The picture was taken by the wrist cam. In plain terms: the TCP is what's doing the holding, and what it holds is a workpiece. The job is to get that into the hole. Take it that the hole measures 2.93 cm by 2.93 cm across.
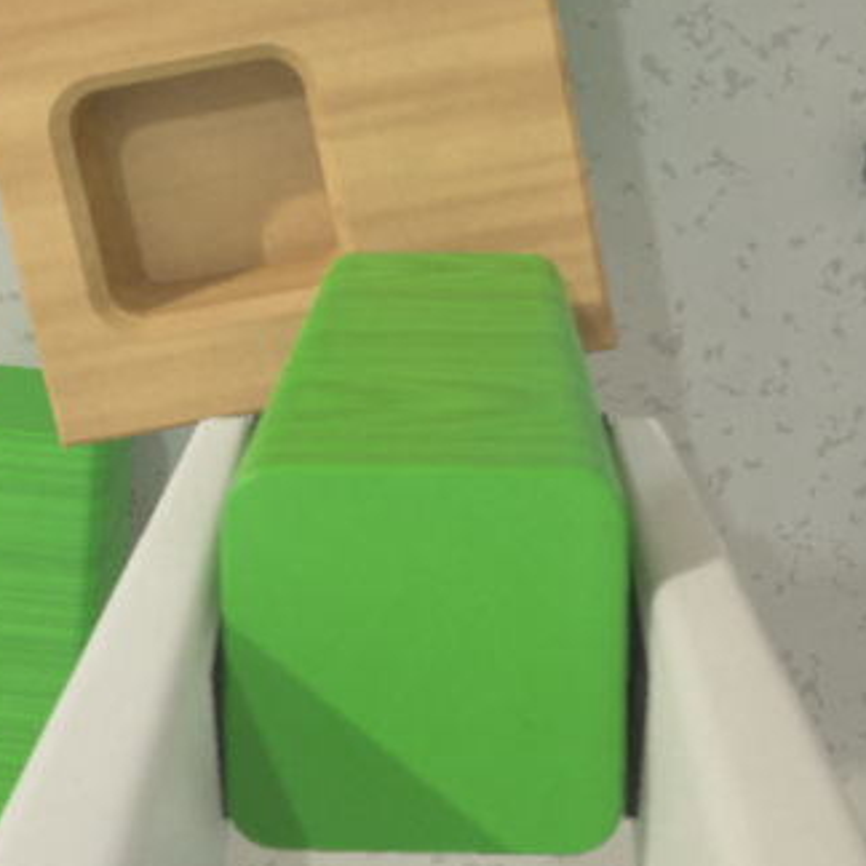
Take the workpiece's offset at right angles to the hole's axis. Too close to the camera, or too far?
Too far.
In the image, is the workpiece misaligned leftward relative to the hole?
No
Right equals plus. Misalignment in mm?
33.1 mm
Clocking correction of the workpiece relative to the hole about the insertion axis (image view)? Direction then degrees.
CCW 11 deg
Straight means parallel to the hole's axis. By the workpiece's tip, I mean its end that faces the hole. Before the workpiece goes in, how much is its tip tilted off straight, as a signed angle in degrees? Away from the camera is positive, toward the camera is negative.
+5°
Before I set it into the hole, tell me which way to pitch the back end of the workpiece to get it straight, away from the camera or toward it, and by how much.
Away from the camera by 5°
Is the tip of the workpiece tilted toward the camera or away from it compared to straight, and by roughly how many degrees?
Away from the camera, 5°
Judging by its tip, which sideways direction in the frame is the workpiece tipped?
Right
